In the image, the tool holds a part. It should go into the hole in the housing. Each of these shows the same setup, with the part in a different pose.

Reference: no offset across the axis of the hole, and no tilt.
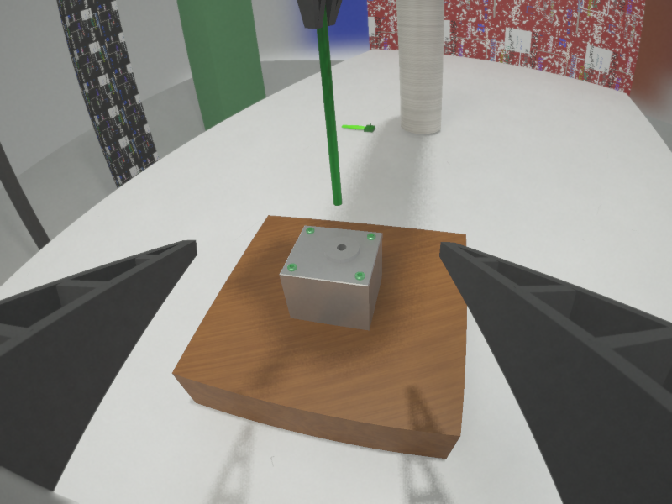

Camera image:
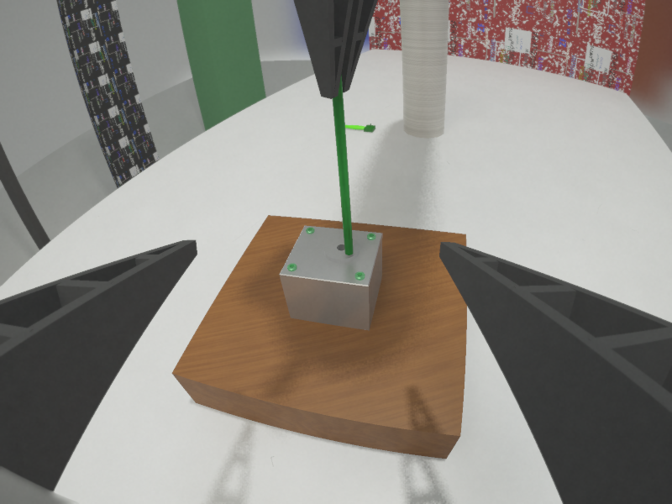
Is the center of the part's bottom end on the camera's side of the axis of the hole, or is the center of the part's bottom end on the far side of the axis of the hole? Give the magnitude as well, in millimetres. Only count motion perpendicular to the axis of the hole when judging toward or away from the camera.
5.5 mm to the camera's side
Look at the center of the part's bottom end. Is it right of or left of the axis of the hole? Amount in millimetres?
3.8 mm right
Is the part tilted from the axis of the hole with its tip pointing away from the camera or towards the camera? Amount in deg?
0°
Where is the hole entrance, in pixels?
(341, 247)
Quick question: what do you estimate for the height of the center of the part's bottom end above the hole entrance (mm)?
0.8

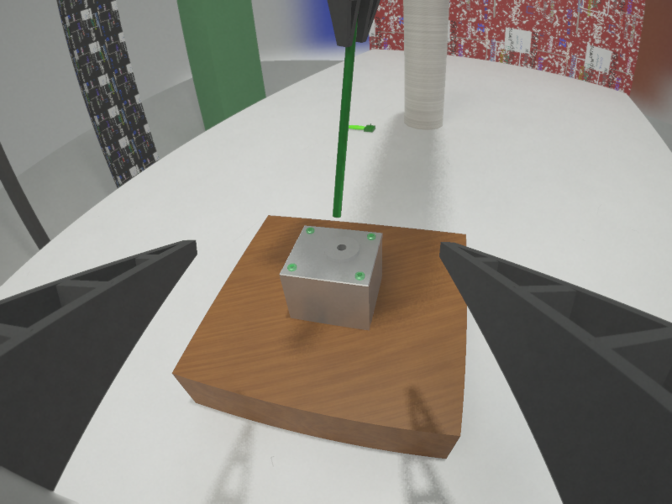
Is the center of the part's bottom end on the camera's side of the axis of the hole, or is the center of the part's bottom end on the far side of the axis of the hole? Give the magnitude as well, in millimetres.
0.9 mm to the far side
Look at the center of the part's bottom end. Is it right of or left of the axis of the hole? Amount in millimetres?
1.1 mm left
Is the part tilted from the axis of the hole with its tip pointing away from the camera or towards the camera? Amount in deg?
13° towards
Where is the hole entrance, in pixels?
(341, 247)
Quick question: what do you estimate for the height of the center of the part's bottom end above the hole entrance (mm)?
20.3

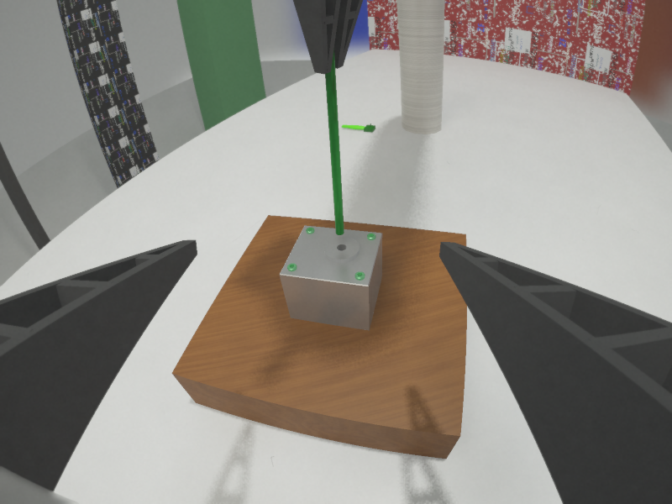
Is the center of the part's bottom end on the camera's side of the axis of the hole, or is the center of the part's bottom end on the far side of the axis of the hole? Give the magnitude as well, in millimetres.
1.7 mm to the far side
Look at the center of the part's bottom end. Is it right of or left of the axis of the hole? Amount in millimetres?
0.2 mm left
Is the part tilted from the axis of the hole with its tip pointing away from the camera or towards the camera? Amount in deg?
2° towards
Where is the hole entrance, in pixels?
(341, 247)
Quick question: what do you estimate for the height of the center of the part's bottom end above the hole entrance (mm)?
8.9
